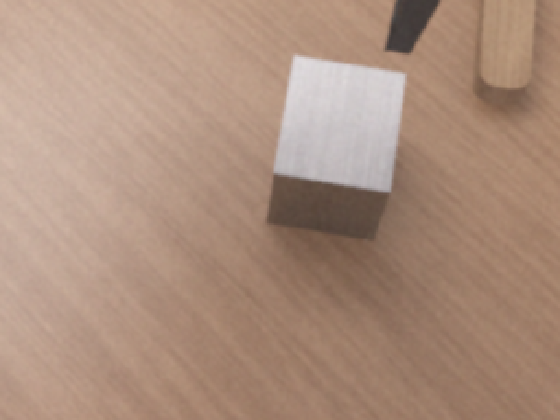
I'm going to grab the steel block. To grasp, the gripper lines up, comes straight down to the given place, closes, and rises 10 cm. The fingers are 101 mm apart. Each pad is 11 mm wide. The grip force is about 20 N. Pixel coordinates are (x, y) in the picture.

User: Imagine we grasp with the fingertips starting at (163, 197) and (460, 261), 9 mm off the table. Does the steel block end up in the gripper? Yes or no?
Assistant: Yes
